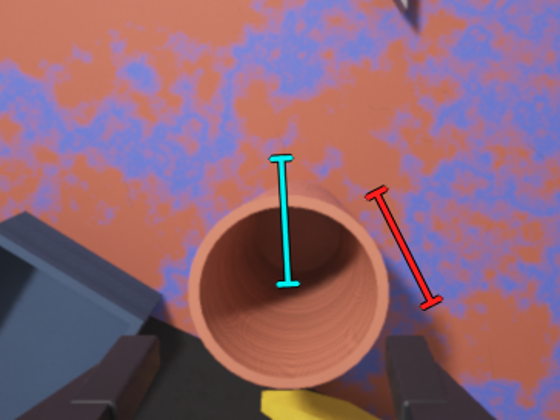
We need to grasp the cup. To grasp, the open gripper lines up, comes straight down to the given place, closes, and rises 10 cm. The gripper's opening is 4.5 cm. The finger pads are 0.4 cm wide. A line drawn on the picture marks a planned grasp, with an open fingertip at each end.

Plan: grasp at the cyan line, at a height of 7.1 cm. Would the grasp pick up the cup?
Yes.
